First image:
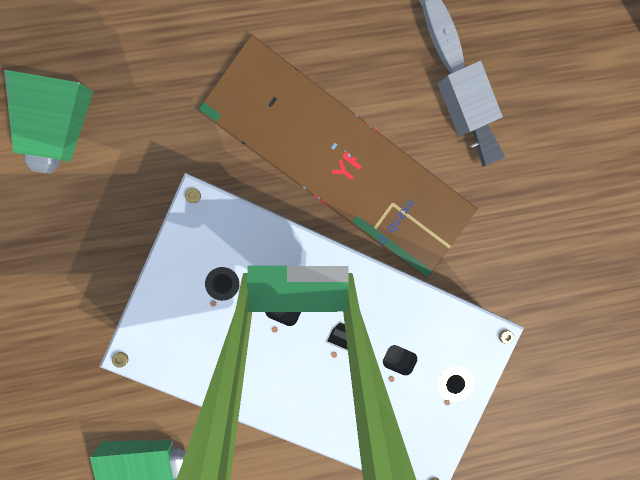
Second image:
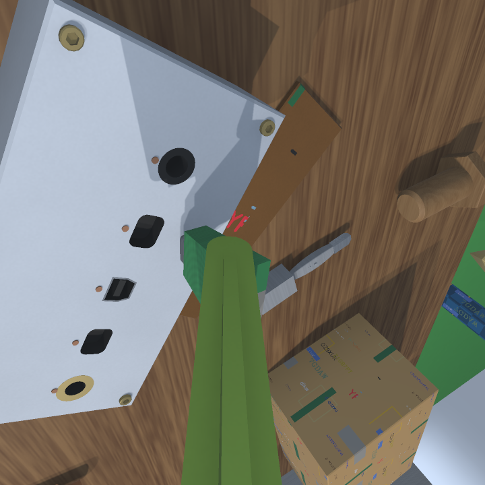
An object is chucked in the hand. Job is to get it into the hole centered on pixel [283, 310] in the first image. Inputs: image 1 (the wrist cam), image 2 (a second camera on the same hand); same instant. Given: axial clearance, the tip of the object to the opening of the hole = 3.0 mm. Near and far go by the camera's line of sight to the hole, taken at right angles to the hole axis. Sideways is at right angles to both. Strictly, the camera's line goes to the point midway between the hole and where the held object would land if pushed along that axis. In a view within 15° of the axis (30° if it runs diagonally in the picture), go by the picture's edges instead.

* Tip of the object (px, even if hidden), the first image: [298, 277]
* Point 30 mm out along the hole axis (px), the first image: [284, 336]
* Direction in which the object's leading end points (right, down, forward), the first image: [-0.04, 0.00, 1.00]
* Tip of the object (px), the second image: [185, 241]
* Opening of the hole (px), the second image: [147, 231]
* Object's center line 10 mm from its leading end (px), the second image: [201, 258]
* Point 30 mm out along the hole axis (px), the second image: [189, 295]
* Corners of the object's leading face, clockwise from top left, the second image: [179, 235], [191, 232], [191, 247], [179, 250]
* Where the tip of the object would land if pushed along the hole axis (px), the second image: [181, 236]
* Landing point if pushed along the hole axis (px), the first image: [297, 276]

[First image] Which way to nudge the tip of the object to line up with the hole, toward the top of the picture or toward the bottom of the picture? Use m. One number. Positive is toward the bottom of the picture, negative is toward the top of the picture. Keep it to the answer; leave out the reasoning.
0.011

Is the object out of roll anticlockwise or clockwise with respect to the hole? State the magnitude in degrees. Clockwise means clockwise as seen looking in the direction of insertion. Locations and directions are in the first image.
24° anticlockwise

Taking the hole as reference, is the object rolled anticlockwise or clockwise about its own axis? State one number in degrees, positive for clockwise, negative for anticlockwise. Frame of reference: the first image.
-24

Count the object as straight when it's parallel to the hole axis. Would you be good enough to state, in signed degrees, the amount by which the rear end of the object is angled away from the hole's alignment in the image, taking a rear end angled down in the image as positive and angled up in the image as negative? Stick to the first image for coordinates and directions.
-4°

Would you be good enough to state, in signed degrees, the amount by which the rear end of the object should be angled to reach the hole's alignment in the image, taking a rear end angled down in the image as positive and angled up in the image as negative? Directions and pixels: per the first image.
+4°

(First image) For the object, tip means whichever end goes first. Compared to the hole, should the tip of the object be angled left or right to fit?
Left.
